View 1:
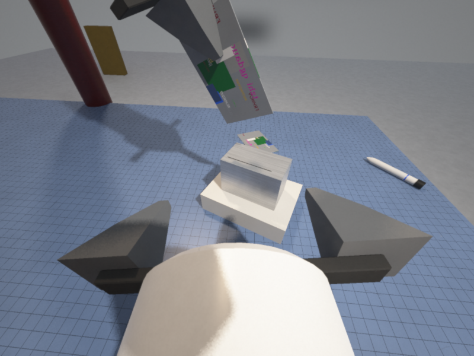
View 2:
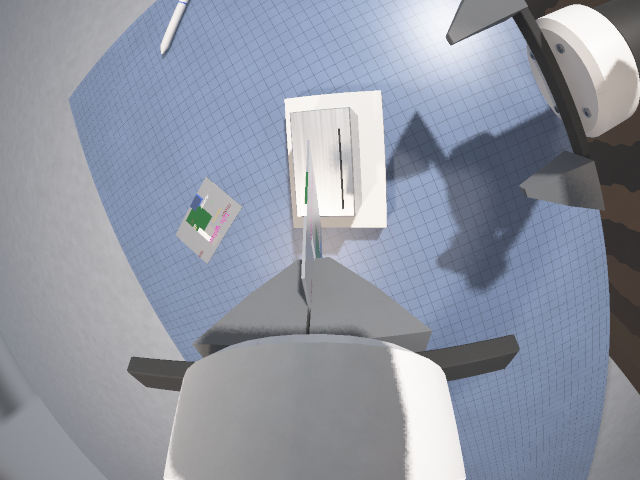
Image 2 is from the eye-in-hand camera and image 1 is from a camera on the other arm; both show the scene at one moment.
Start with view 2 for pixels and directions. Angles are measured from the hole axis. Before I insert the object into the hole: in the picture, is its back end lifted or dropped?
Dropped
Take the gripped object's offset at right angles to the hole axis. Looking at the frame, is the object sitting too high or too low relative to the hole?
Too low
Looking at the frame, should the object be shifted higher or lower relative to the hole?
Higher
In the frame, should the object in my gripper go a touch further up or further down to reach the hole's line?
up
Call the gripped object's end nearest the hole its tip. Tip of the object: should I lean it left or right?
Right.
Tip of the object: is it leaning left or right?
Left.
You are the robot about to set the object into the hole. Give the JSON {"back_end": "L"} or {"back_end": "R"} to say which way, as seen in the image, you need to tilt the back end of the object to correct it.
{"back_end": "L"}
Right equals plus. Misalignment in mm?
-5.8 mm
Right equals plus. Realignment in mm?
5.8 mm
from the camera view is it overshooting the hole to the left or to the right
to the left
